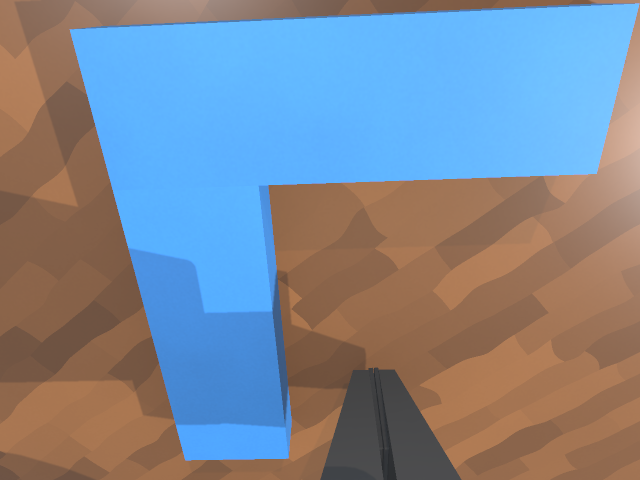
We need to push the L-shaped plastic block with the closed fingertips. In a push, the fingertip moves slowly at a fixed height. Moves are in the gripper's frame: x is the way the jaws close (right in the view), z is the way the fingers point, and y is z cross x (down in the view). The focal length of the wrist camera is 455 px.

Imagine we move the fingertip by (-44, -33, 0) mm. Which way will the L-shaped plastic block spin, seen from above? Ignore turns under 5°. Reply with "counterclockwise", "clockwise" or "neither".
clockwise

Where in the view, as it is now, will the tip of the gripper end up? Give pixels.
(199, 294)

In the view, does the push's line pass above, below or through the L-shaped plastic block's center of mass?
Below it

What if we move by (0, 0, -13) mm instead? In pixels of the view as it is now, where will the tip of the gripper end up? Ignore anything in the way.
(377, 425)
